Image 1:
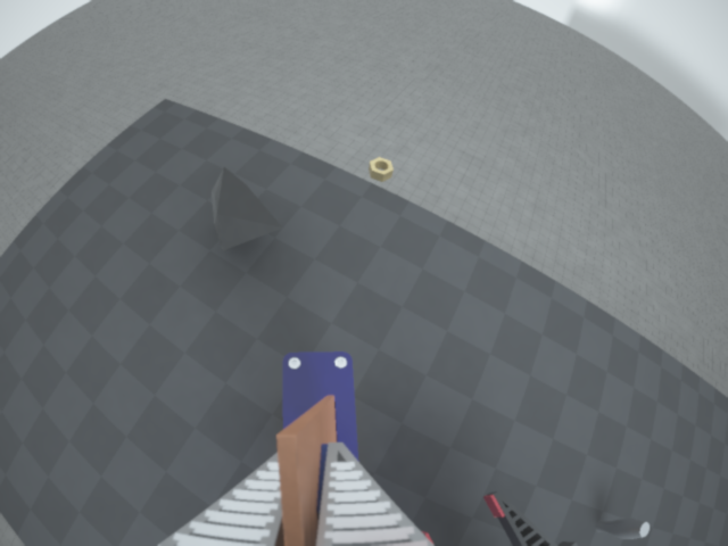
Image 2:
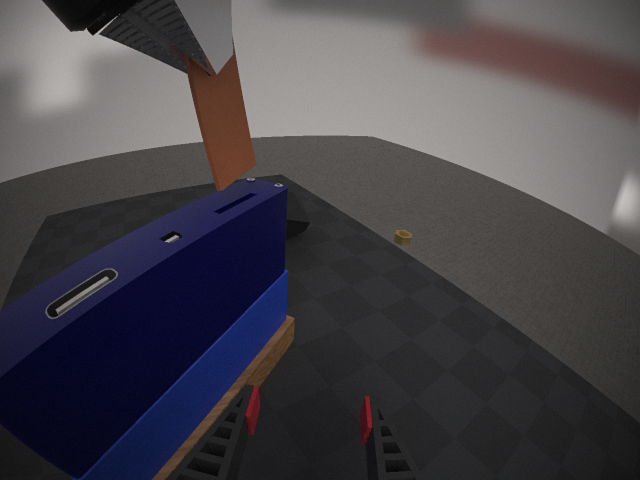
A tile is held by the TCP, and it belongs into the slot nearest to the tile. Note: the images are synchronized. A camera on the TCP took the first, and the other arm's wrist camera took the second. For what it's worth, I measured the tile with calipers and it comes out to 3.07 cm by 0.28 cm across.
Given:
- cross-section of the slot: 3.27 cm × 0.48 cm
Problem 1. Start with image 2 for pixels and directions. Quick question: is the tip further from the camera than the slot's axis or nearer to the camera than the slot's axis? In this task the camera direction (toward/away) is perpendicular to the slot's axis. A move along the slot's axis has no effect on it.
further

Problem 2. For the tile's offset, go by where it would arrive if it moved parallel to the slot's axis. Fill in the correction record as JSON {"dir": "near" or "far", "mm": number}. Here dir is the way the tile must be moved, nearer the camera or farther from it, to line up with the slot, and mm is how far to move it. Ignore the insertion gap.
{"dir": "near", "mm": 1}

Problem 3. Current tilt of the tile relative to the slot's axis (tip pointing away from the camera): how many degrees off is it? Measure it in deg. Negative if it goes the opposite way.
6

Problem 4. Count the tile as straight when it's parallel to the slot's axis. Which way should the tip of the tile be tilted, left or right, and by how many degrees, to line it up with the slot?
Left, 12 degrees

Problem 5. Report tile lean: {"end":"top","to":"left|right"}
{"end":"top","to":"left"}
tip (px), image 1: (332, 432)
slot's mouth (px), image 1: (331, 437)
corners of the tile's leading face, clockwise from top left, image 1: (327, 395), (334, 395), (337, 468), (330, 468)
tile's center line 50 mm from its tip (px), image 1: (321, 461)
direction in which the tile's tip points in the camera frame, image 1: [0.01, 0.28, 0.96]
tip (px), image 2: (237, 177)
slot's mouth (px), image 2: (236, 202)
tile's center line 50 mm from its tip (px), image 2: (216, 82)
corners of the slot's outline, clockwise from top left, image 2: (212, 211), (250, 192), (257, 194), (219, 214)
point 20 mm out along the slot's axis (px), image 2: (236, 166)
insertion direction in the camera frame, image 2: [-0.09, 0.87, 0.48]
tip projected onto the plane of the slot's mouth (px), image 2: (238, 201)
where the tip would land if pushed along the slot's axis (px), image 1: (331, 434)

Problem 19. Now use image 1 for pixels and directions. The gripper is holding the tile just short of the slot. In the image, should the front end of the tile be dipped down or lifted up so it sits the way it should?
down

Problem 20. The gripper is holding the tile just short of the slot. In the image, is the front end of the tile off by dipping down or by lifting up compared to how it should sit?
up
